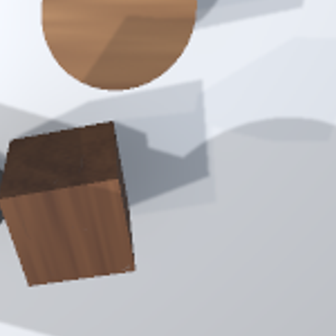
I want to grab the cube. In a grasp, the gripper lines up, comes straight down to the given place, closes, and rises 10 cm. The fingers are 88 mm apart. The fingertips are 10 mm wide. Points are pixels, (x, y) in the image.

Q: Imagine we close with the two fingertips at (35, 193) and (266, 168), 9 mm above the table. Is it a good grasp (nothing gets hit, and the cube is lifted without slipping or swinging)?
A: No
